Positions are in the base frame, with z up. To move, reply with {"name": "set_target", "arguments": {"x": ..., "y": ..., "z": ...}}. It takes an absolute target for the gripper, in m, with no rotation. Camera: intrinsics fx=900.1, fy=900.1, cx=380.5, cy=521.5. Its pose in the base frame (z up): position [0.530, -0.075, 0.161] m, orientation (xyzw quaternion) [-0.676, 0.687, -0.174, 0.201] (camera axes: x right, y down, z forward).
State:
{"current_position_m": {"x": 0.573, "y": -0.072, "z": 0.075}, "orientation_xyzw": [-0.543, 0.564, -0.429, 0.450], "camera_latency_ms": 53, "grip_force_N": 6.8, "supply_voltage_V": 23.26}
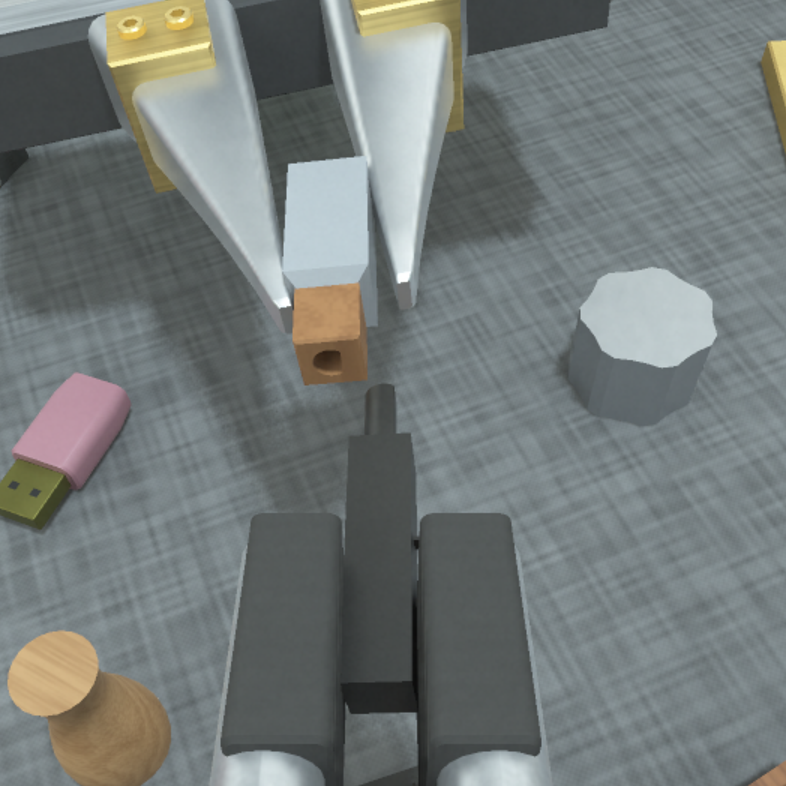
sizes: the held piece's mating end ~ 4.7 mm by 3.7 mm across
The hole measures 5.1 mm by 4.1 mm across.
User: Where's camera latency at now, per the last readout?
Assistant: 53 ms

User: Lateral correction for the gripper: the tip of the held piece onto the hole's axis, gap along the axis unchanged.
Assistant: {"name": "set_target", "arguments": {"x": 0.573, "y": -0.065, "z": 0.067}}

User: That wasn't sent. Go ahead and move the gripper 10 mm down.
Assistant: {"name": "set_target", "arguments": {"x": 0.573, "y": -0.072, "z": 0.065}}
